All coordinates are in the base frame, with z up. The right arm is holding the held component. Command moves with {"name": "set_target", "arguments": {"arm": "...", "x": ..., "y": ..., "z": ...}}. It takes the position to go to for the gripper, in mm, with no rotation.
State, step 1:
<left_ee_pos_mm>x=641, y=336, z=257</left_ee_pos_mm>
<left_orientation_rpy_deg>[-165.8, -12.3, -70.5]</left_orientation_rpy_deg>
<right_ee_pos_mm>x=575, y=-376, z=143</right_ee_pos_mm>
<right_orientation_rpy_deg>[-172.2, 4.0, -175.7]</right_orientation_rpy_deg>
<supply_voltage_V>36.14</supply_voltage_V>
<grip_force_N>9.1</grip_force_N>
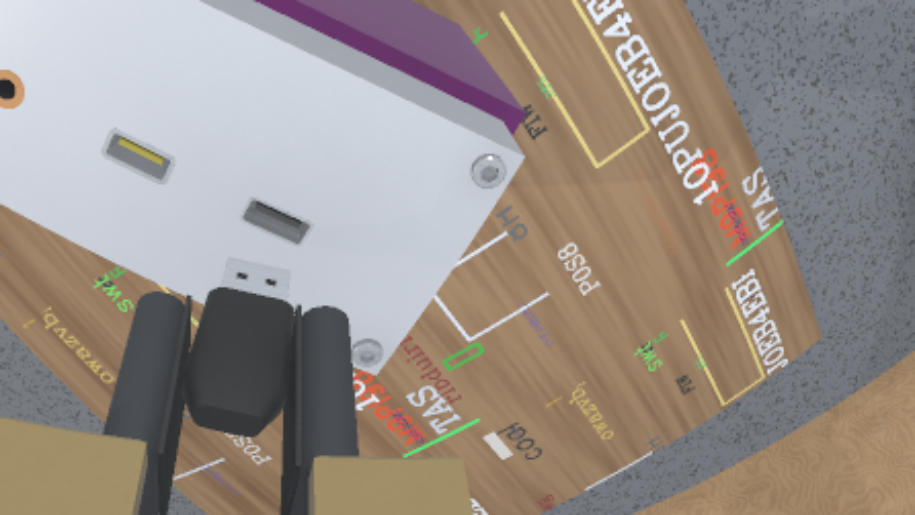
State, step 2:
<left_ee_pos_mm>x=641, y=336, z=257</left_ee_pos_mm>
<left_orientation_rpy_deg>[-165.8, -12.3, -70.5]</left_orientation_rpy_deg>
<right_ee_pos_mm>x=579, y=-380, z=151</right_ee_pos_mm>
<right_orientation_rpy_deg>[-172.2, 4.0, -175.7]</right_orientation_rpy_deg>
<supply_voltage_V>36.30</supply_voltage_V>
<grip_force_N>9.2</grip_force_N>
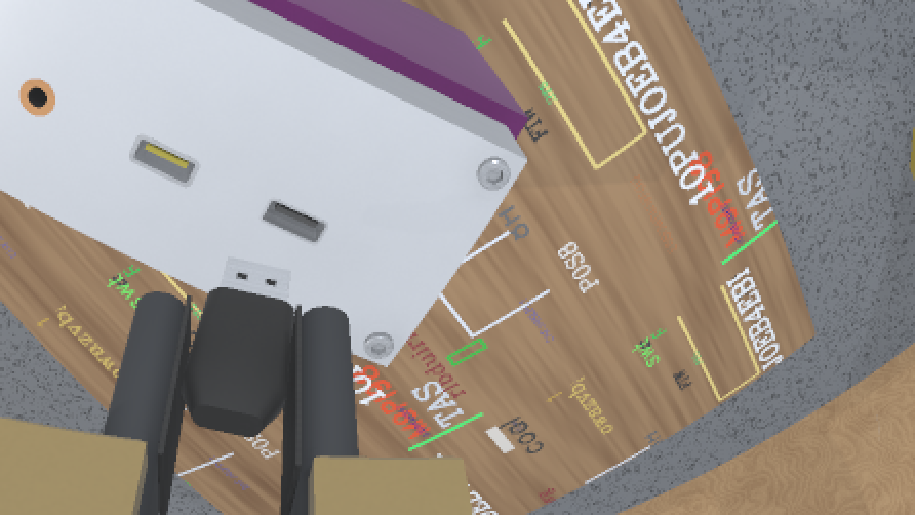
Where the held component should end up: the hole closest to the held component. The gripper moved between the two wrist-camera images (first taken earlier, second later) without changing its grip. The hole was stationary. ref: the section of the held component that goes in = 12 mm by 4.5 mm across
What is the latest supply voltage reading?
36.30 V
